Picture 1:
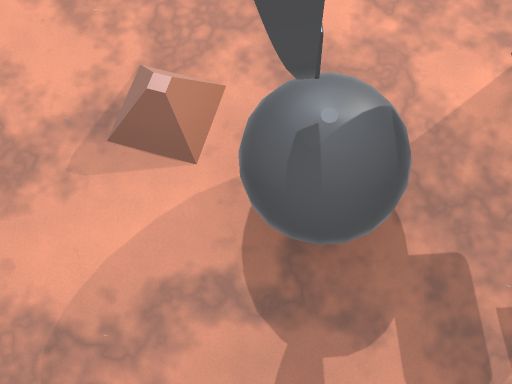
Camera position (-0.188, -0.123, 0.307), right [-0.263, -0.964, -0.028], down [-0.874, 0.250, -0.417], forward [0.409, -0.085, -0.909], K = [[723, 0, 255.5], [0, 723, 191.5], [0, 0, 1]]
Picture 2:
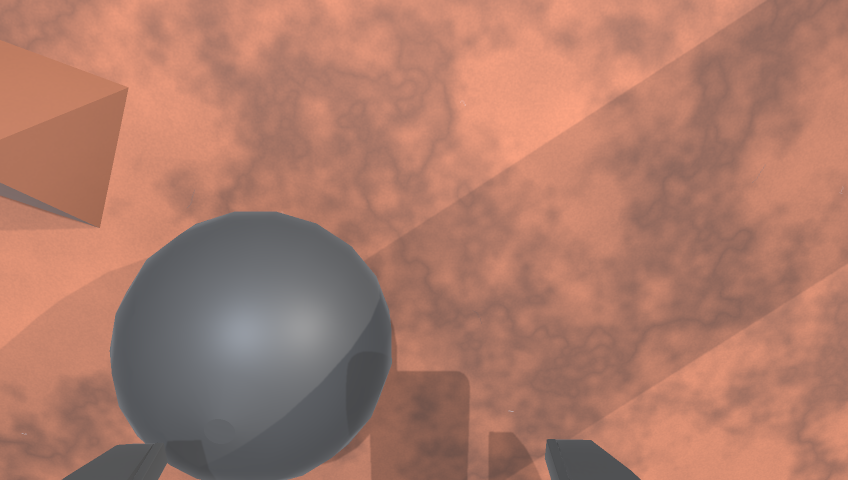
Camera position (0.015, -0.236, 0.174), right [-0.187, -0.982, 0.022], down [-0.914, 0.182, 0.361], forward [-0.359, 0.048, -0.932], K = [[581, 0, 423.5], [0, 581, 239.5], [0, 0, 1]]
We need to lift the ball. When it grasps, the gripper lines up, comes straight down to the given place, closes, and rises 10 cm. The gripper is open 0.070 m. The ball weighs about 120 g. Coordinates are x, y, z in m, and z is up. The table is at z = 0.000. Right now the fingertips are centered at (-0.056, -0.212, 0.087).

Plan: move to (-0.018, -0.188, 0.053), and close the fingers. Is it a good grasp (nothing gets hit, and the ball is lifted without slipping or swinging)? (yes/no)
no

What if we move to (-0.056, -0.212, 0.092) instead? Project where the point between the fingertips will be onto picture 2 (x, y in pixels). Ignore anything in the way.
(354, 466)
